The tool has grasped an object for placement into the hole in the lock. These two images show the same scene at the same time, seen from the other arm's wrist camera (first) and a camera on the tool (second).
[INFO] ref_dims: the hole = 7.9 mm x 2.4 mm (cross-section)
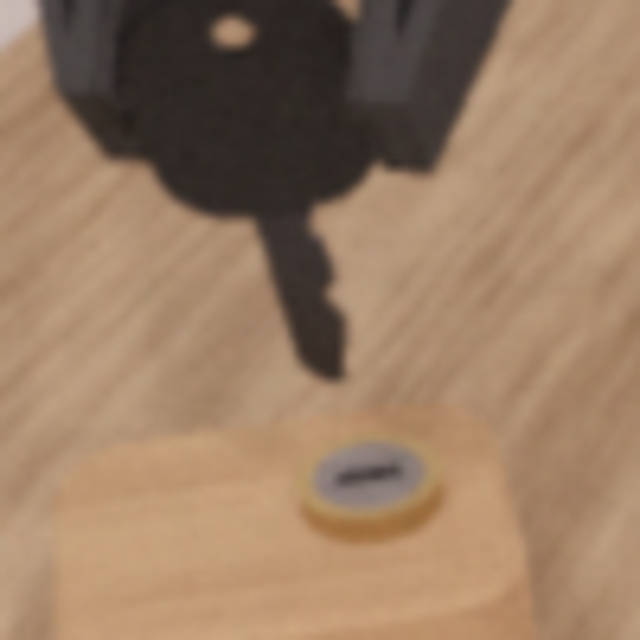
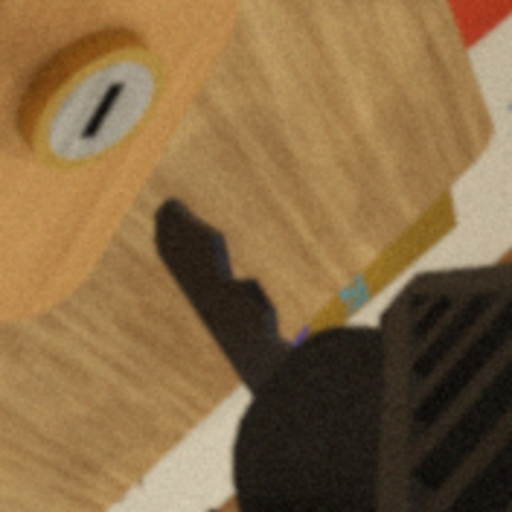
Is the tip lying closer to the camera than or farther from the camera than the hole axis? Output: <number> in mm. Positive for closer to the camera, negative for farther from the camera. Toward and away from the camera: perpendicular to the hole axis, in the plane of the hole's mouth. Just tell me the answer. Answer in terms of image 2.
-1
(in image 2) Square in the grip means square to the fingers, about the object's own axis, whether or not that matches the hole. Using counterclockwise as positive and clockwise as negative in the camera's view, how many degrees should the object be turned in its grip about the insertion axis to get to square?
-17°
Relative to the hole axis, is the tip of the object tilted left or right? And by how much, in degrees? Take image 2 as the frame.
5 degrees right
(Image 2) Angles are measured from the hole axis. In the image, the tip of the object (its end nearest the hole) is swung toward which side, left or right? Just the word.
right
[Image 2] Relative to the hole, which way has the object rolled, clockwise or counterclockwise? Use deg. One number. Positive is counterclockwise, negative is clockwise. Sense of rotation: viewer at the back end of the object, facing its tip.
-1
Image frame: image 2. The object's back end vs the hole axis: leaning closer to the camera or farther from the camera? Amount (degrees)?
2 degrees farther
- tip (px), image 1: (337, 377)
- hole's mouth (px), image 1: (368, 475)
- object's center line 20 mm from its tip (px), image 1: (291, 224)
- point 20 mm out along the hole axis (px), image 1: (343, 332)
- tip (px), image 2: (166, 205)
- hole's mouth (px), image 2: (101, 110)
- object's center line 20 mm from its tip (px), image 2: (269, 355)
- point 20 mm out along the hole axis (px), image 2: (206, 232)
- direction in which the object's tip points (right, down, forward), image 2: [-0.56, -0.62, 0.55]
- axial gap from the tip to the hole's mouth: 14 mm
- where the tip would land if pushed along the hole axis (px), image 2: (94, 121)
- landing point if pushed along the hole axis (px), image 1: (355, 476)
